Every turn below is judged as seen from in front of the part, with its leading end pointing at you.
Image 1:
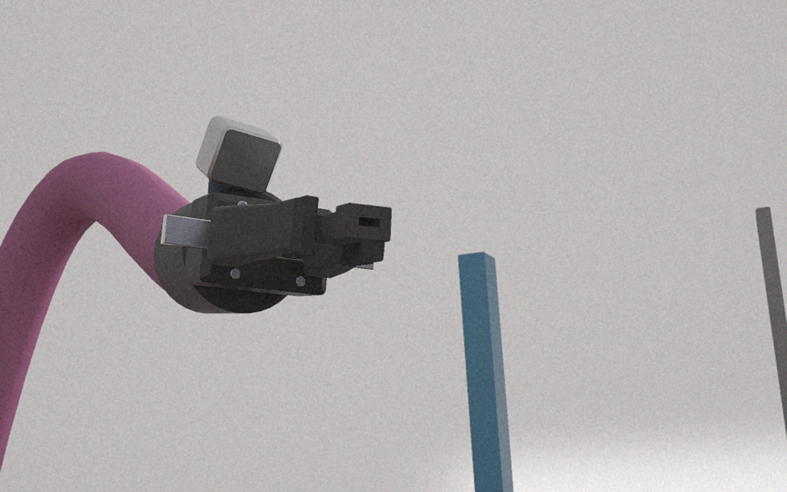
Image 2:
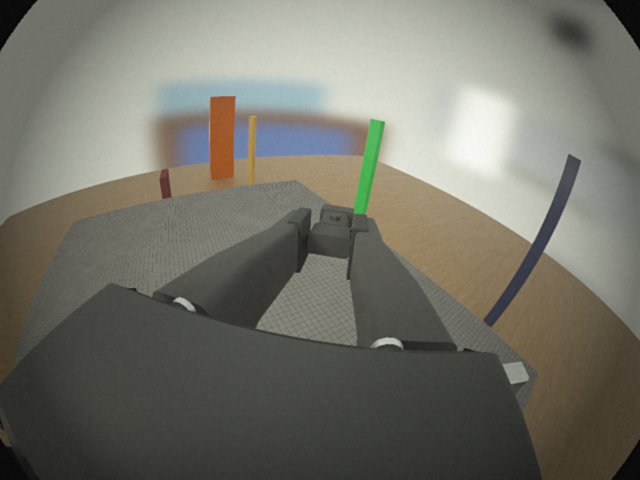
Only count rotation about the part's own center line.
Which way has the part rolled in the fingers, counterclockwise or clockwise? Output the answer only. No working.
Counterclockwise
